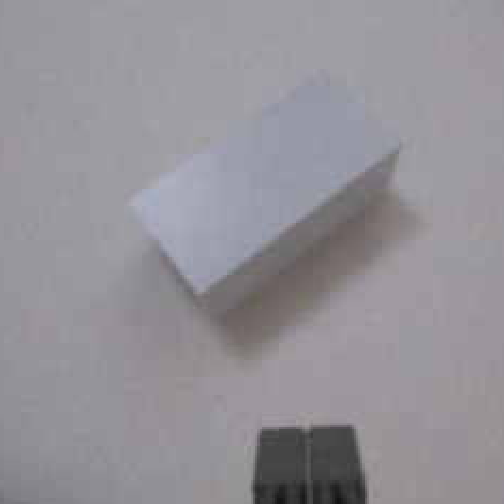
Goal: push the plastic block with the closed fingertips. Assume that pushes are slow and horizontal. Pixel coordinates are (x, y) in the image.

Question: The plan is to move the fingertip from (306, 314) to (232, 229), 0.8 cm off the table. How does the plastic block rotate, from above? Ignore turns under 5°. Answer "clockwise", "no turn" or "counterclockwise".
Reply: clockwise
